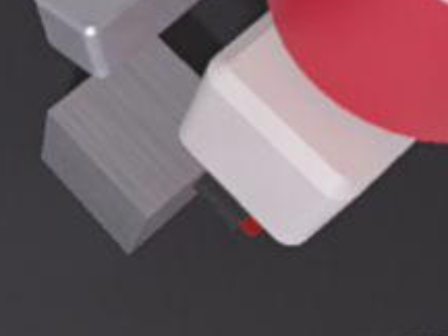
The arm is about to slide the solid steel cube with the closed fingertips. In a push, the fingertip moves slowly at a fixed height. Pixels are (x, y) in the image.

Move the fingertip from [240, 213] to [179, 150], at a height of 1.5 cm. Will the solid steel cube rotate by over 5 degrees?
Yes.
